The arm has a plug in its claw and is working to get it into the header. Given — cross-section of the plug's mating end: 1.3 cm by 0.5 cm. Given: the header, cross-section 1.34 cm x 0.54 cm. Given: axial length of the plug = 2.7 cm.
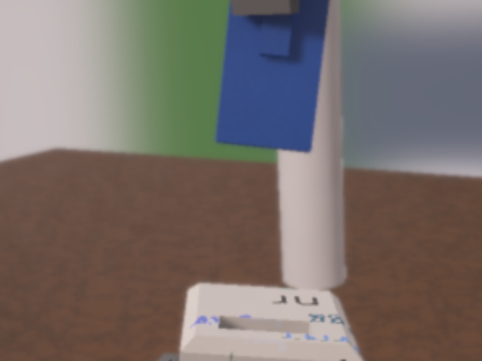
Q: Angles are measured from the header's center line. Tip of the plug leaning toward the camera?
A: Yes
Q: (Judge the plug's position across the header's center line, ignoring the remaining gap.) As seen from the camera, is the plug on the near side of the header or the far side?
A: near
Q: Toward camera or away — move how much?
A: 1.6 mm away from the camera.
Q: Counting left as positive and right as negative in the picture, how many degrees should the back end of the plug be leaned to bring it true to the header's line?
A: 2.7°
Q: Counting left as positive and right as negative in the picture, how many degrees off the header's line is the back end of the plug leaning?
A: -2.7°
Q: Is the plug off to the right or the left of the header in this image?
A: The left
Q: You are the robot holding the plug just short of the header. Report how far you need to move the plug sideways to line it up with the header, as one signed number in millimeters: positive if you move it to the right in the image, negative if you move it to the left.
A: +1.9 mm
